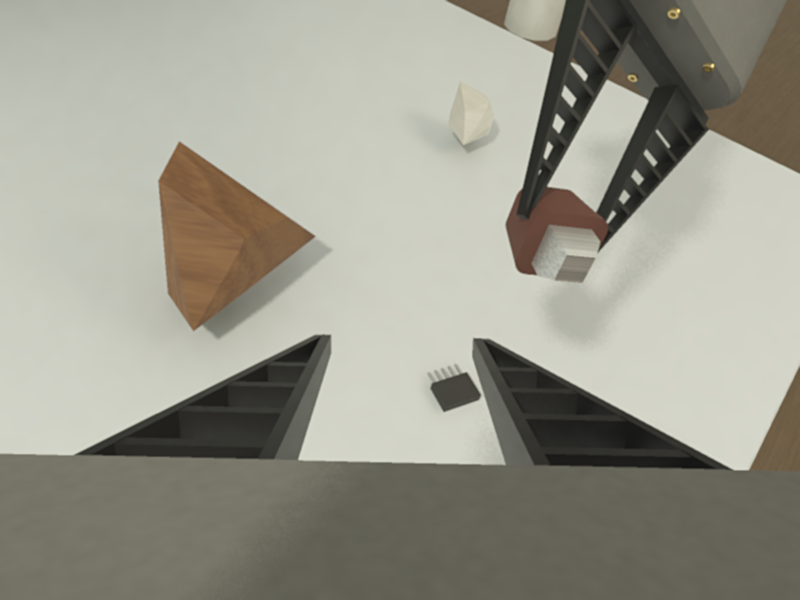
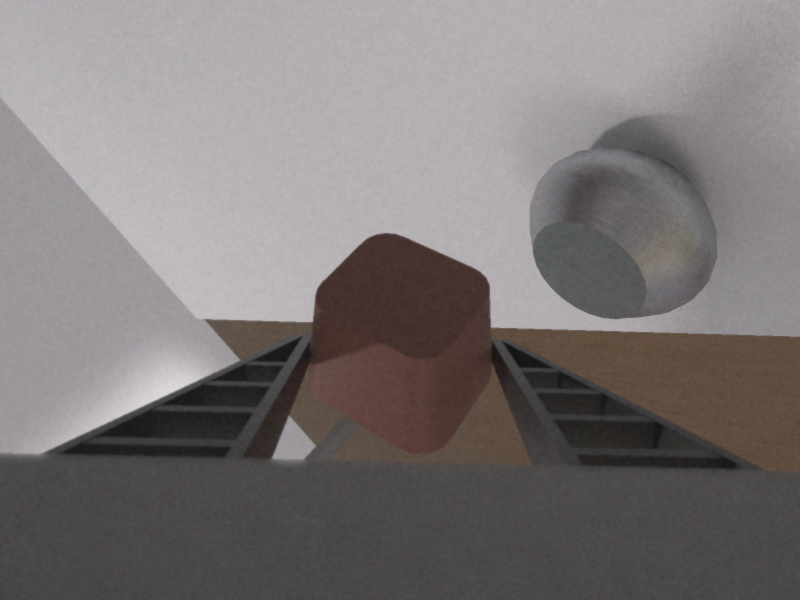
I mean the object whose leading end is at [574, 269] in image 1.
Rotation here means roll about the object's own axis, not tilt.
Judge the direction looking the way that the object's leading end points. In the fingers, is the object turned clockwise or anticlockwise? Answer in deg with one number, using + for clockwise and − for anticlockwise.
32
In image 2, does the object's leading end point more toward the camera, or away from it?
away
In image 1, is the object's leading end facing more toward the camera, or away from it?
toward
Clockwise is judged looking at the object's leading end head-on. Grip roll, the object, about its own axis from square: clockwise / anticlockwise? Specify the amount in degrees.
32° anticlockwise
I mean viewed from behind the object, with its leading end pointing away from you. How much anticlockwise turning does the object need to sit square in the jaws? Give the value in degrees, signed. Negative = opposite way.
32
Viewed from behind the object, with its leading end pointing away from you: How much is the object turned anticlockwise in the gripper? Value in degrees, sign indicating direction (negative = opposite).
-32
